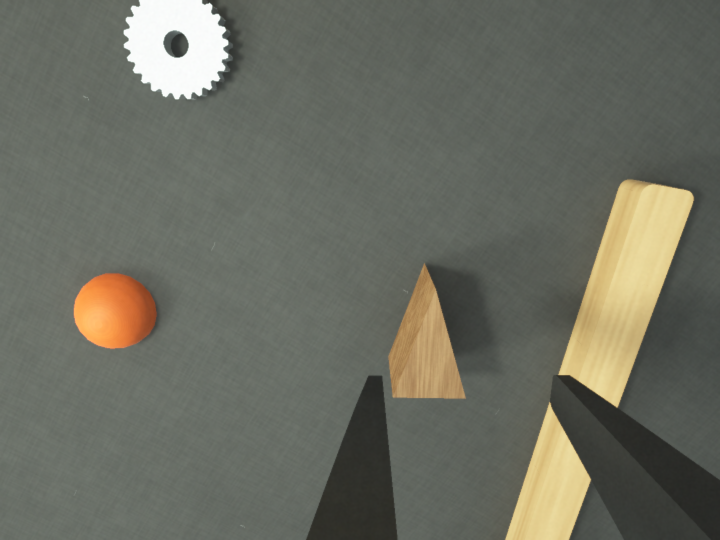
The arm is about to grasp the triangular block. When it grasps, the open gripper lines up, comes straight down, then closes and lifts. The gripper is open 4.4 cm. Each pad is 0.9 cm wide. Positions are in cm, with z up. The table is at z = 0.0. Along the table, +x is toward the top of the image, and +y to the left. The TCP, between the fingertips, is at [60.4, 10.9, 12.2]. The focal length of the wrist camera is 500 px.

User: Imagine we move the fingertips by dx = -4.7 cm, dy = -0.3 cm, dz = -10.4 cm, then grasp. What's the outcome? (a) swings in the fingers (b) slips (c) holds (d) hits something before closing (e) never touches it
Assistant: c

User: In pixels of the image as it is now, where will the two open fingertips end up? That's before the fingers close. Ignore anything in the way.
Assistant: [377, 364] and [468, 364]

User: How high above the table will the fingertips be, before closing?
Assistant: 1.8 cm

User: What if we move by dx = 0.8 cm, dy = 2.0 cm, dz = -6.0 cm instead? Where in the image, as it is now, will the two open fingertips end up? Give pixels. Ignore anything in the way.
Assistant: [323, 286] and [442, 285]
